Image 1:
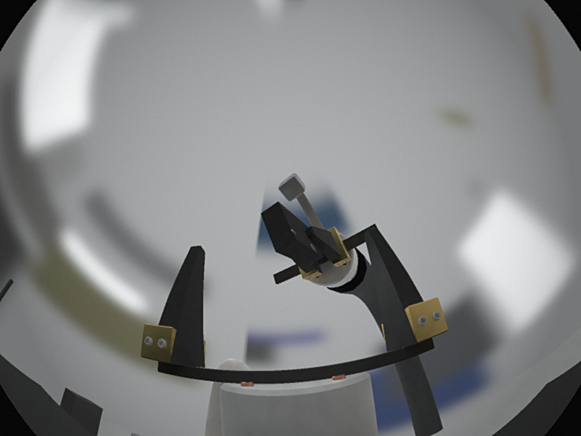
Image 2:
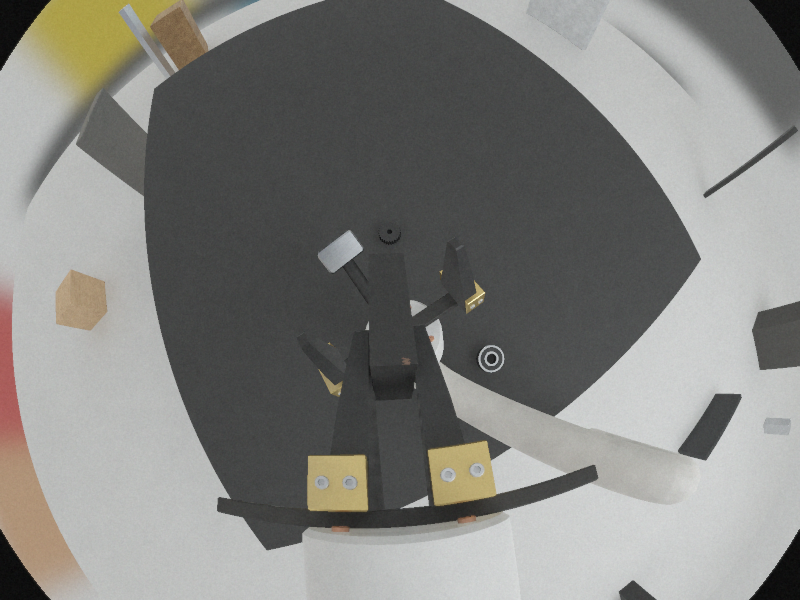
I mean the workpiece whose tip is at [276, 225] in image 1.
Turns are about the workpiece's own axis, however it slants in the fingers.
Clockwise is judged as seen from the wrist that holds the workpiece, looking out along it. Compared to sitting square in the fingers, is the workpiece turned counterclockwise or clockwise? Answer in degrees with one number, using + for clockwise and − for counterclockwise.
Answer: 5
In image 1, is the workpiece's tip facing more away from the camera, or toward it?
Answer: toward
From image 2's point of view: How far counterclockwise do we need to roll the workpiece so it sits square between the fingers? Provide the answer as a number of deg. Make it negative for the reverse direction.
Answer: 5
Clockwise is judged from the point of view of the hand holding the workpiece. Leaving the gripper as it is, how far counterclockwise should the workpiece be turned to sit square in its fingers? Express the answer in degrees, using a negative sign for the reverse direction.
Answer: 5
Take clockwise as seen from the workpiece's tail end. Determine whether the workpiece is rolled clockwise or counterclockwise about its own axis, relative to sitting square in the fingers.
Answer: clockwise
